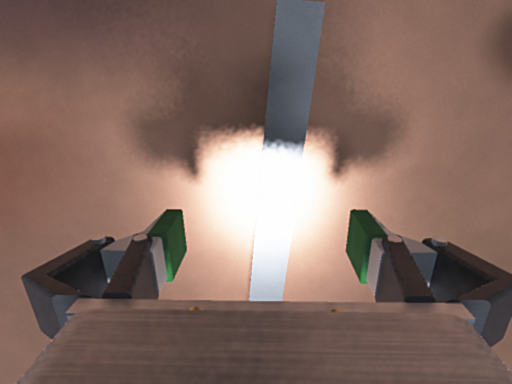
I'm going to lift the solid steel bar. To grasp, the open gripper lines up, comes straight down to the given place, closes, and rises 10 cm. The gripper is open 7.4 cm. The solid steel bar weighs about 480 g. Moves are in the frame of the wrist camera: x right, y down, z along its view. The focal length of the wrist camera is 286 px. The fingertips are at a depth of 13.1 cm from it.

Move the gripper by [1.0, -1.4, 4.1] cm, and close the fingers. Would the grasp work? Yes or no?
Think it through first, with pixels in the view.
Open fingertips: [218, 199] and [342, 199]
Their height above the table: 0.7 cm
Way in: clear.
The fingers overlap it by 0.6 cm from their tips.
Width at the pads: 2.3 cm
Once gripped, the pads press on it about 5° from head-on.
Weight: about 480 g
Center of mass: [276, 199], 0.1 cm horizontally from the middle of where it's gripped
The pads can hold that.
Answer: Yes

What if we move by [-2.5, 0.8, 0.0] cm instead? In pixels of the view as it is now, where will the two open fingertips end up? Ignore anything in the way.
[131, 247] and [293, 249]

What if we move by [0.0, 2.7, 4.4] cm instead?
[203, 264] and [324, 265]
